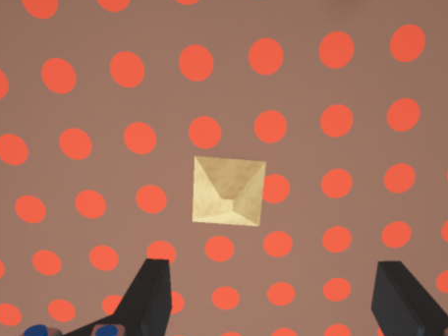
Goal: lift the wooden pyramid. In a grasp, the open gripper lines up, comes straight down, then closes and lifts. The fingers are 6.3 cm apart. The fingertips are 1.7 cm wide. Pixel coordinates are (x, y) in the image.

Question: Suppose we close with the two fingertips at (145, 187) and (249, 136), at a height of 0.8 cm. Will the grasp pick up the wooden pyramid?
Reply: No
